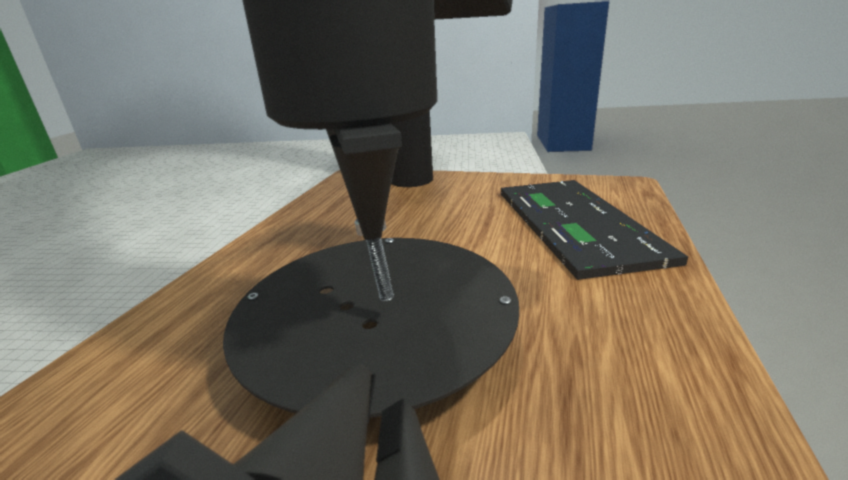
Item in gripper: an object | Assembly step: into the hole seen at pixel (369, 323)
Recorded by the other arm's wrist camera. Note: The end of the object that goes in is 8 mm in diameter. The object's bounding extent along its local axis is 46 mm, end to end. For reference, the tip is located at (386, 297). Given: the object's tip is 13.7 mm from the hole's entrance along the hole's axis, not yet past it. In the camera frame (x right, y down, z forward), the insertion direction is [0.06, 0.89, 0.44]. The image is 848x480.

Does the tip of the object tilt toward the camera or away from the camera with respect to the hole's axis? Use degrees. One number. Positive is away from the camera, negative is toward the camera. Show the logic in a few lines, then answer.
If it were straight, the object would be seen about 57° from end-on
It's seen about 63° from end-on
Its top leans 63 - 57 = 6° away from the camera, so its tip points toward the camera
So: -6
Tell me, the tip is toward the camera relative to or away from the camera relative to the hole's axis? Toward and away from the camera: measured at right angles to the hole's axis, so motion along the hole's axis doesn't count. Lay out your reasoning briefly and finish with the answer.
Tip at (386, 297), hole at (369, 323)
Gap along the axis ≈ 13.7 mm
Pushed straight in, it lands at (389, 318)
Its miss has a component of 1.8 px away from the camera
Scale that way ≈ 1.1 px/mm
Offset = 1.8 / 1.1 = 1.6 mm
So: away
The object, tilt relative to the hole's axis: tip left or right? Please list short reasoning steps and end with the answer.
Tip at (386, 297)
30 mm back along its center line: (375, 246)
If it were straight, that would be at (381, 248)
The difference has a component of 5.4 px left
At about 1.97 px/mm, that's 5.4 / 1.97 = 2.7 mm
Its top leans asin(2.7 / 30) = 5° that way, so its tip points right
So: right
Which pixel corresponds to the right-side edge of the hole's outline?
(377, 322)
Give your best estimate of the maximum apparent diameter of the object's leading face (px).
14 px
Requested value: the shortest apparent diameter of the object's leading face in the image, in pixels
6 px
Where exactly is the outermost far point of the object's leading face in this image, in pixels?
(386, 294)
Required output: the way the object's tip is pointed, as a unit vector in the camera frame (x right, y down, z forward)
[0.17, 0.92, 0.35]
